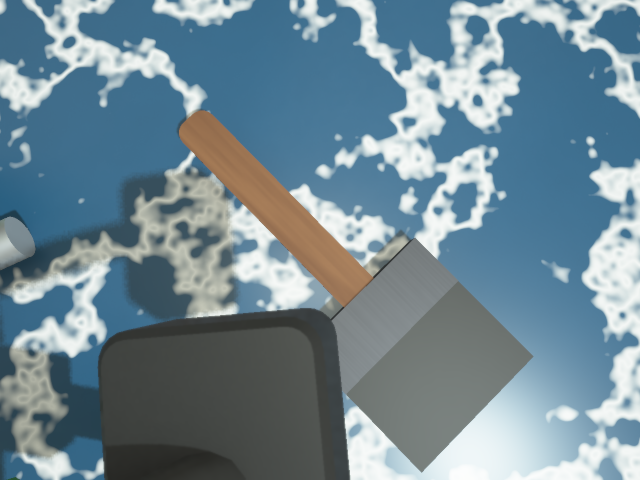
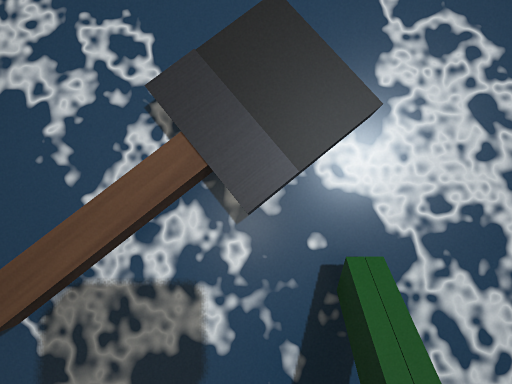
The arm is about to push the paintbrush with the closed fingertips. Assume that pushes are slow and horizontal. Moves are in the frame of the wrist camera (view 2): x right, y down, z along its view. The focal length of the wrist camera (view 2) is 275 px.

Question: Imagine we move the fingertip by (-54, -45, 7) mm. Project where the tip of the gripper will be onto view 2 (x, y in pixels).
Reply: (221, 159)

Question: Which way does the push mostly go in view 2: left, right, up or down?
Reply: left

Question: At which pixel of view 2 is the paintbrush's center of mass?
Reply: (208, 143)

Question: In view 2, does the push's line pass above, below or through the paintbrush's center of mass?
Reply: Through it

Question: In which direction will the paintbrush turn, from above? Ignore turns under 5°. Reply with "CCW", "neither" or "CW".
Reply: neither
